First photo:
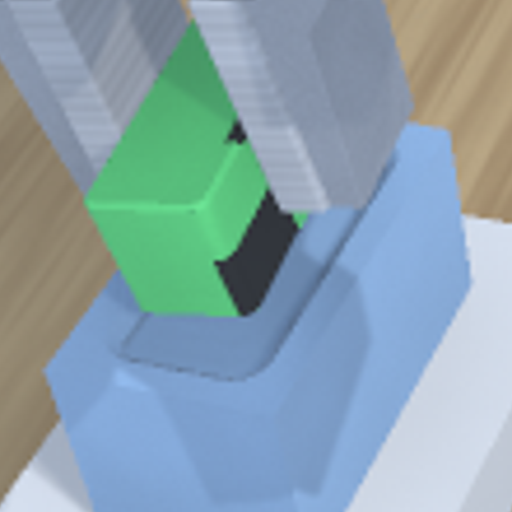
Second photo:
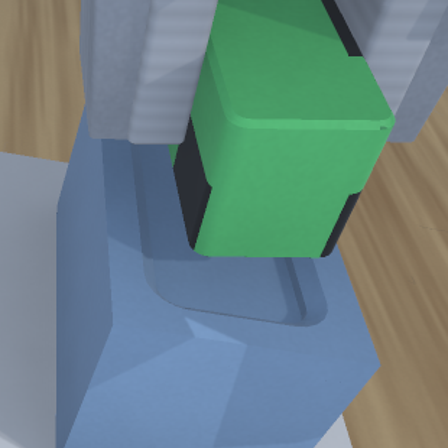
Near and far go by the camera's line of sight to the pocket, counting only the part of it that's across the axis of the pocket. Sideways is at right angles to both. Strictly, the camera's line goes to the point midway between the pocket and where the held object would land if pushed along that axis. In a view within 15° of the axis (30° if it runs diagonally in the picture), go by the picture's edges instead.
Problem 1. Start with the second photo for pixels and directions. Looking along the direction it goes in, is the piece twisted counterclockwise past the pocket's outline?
Yes.

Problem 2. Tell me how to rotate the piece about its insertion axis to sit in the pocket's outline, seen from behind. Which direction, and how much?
Clockwise, 3 degrees

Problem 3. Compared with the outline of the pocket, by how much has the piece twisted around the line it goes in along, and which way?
Anticlockwise, 3°.

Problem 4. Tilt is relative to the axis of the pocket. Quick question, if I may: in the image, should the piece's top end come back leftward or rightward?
It should come back 6° rightward.

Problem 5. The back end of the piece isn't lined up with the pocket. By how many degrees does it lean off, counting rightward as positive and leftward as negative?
-6°

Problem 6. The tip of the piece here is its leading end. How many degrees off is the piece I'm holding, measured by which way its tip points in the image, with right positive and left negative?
6°

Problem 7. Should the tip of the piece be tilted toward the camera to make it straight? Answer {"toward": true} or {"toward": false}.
{"toward": true}

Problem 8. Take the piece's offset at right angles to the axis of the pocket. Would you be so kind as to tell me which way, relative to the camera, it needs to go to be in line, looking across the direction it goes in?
Toward the camera

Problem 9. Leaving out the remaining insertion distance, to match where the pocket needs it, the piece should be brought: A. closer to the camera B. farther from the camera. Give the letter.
A

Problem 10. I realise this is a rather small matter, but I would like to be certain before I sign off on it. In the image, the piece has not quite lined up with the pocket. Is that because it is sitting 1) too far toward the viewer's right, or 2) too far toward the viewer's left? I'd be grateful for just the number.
2

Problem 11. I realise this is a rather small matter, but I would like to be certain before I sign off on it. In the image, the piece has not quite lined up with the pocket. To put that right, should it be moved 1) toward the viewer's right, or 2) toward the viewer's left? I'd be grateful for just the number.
1
